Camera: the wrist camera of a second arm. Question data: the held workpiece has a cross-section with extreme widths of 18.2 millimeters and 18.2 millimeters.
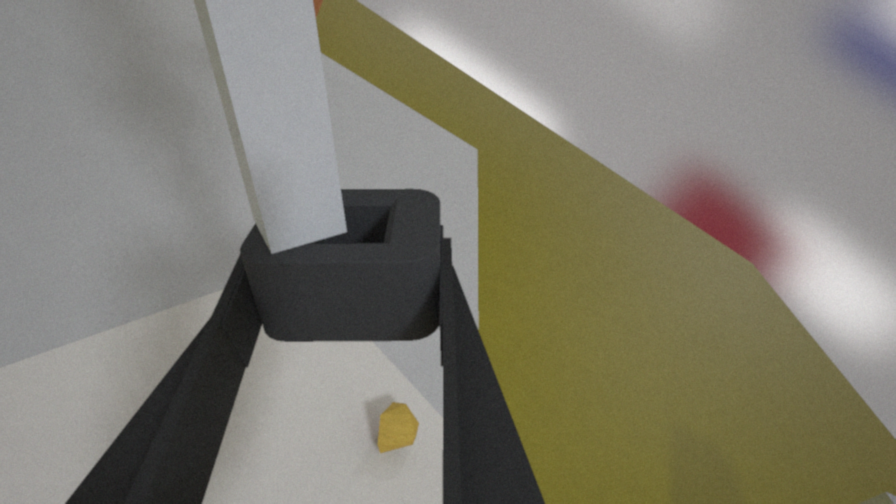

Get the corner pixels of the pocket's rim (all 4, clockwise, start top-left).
x=317, y=199, x=390, y=199, x=382, y=239, x=299, y=239

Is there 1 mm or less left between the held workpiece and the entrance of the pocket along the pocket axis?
yes

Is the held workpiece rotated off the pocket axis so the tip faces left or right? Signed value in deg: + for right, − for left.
0.0

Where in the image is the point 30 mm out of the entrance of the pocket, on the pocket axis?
x=331, y=101

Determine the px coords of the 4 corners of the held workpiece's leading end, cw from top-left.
x=253, y=220, x=322, y=202, x=346, y=232, x=271, y=254

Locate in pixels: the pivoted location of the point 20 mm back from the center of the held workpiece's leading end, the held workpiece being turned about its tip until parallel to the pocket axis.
x=283, y=150

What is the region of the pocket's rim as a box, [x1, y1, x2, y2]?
[299, 199, 390, 239]

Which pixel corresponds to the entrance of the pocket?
x=348, y=218

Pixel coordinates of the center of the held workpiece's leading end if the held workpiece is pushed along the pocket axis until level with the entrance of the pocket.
x=299, y=226

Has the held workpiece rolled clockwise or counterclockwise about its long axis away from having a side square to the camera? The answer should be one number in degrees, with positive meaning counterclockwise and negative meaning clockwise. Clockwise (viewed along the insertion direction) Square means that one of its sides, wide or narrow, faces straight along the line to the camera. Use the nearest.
+10.8

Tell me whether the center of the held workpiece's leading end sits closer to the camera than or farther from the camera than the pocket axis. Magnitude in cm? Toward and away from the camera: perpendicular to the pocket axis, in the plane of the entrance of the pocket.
0.07 cm closer

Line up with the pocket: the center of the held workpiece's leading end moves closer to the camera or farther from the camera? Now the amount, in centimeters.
0.07 cm farther

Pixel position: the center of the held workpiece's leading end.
x=299, y=226

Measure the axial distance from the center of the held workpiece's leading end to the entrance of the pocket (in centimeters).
0.01

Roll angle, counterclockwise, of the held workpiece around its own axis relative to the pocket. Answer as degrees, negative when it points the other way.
+30.7

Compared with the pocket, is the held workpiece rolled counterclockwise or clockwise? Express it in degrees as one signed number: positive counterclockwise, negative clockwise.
+30.7

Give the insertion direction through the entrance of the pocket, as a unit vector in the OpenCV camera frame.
[0.00, 0.82, 0.57]

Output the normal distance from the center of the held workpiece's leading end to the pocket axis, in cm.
1.22
